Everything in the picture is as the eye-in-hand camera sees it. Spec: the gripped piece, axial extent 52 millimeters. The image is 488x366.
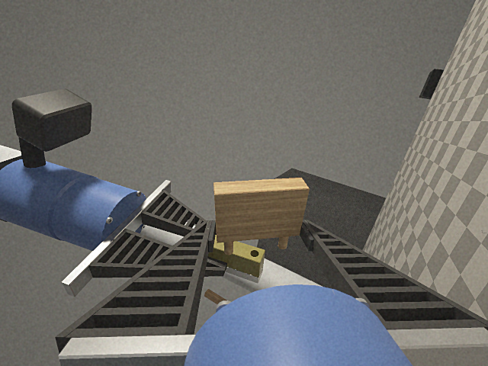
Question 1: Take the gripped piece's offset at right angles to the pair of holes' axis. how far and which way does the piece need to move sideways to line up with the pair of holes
17.6 mm left
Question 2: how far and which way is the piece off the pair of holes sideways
17.6 mm right
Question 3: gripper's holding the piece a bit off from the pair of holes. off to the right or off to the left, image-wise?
to the right
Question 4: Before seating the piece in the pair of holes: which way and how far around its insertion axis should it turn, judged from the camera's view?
clockwise 30°
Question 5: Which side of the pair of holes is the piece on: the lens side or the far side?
the lens side
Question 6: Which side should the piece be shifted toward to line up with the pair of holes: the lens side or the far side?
the far side
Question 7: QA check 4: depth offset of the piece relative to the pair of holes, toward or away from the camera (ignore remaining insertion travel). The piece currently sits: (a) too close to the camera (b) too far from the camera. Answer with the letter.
a
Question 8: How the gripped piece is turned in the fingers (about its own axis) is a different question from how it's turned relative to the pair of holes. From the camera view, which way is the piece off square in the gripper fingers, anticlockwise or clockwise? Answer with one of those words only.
anticlockwise
